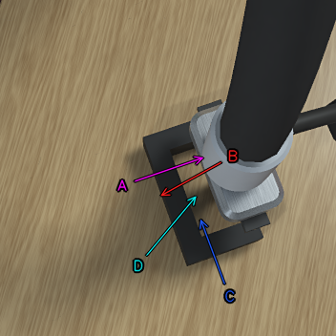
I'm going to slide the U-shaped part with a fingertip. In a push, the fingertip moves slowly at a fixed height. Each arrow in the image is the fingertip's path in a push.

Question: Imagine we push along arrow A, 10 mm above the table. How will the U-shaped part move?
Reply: It slides, and turns clockwise by about 35° (seen from above).
